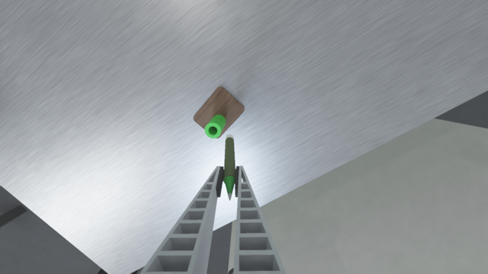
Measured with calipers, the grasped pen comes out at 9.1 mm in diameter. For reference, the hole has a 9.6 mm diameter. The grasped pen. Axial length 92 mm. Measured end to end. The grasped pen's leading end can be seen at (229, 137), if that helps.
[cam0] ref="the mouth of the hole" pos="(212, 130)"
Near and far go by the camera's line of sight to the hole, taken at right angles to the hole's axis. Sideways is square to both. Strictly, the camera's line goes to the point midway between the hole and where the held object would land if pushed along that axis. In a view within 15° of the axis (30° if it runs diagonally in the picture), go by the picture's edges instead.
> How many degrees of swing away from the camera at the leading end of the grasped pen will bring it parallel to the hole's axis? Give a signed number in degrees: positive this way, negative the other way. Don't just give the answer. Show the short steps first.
Leading end at (229, 137)
50 mm back along its center line: (229, 162)
If it were straight, that would be at (224, 156)
The difference has a component of 3.7 px further from the camera
At about 1.13 px/mm, that's 3.7 / 1.13 = 3.3 mm
Its back end leans asin(3.3 / 50) = 4° that way, so its leading end points nearer to the camera
Final answer: 4

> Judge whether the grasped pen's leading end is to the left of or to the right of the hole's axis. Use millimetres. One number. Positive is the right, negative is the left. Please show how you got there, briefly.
Leading end at (229, 137), hole at (212, 130)
Gap along the axis ≈ 1.5 mm
Pushed straight in, it lands at (229, 137)
Its miss has a component of 18.0 px to the right
Scale that way ≈ 0.93 px/mm
Offset = 18.0 / 0.93 = 19.4 mm
Final answer: 19.4

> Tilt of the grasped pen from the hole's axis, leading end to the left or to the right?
Left

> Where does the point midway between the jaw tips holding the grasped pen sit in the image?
(230, 170)

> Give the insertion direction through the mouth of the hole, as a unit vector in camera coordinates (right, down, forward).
[0.00, -0.30, 0.95]

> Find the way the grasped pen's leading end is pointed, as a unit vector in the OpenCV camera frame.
[-0.08, -0.40, 0.91]

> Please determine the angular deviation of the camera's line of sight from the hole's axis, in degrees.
19

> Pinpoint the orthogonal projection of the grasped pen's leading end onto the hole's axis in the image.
(212, 131)
